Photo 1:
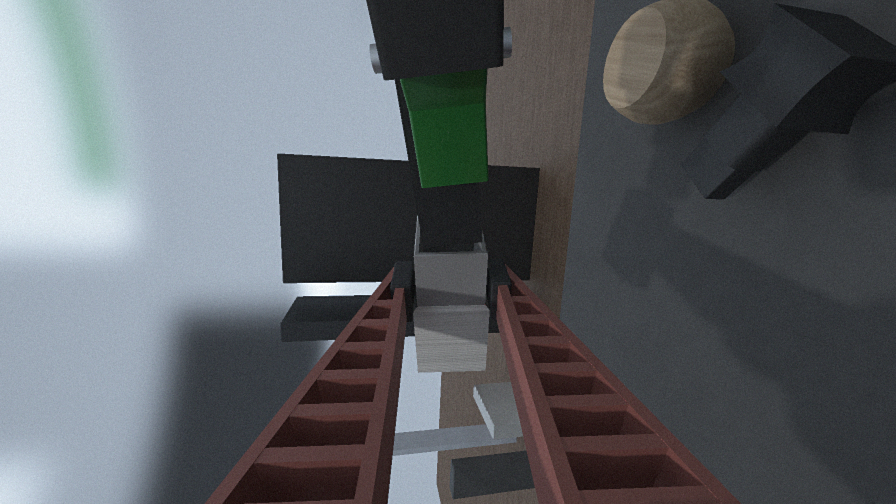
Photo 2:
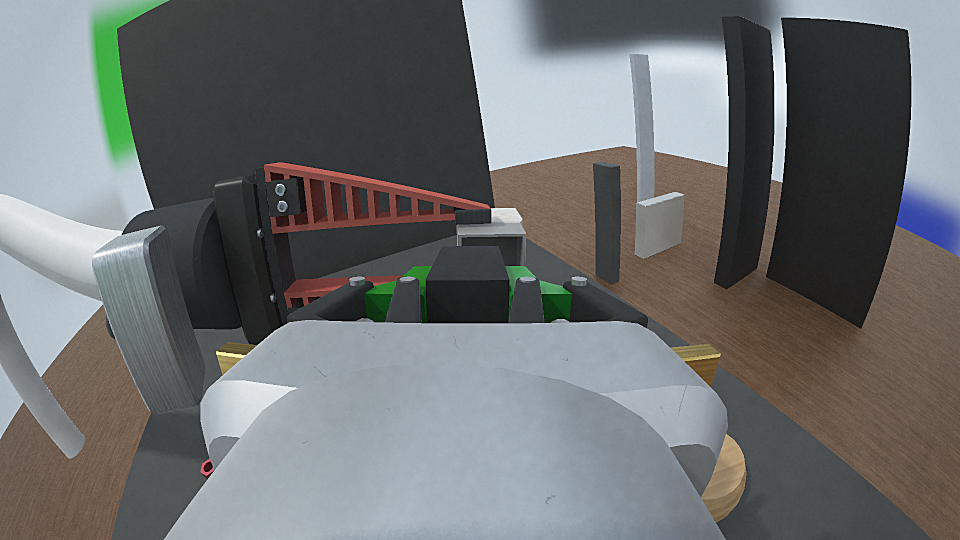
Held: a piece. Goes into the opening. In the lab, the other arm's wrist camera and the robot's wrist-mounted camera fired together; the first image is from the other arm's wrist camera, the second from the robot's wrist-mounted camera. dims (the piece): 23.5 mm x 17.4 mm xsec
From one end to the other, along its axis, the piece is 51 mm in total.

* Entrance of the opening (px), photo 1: [449, 231]
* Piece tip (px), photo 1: [451, 226]
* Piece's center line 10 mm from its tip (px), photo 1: [448, 197]
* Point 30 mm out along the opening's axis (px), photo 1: [448, 146]
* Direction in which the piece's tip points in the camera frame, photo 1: [0.11, 0.83, 0.55]
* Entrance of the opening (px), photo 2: [492, 259]
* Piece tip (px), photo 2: [470, 266]
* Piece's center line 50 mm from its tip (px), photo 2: [467, 307]
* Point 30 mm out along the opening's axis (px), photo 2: [496, 285]
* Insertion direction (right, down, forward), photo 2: [-0.01, -0.35, 0.94]
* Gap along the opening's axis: 7.4 mm
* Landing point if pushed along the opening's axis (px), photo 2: [470, 260]
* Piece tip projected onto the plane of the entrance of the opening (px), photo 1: [451, 245]
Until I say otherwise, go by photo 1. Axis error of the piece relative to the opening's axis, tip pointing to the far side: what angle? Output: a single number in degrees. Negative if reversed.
1
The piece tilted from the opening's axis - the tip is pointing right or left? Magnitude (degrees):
Right, 6°
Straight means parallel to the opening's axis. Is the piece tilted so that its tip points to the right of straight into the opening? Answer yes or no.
yes
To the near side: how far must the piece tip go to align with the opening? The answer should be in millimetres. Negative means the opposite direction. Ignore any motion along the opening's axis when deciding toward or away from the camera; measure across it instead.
-9.6
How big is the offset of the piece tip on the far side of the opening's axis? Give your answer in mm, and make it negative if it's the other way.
-9.6
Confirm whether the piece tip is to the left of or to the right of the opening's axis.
Right
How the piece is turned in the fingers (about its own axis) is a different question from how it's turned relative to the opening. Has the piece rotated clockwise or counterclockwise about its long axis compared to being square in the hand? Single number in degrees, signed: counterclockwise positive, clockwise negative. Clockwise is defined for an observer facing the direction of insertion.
0
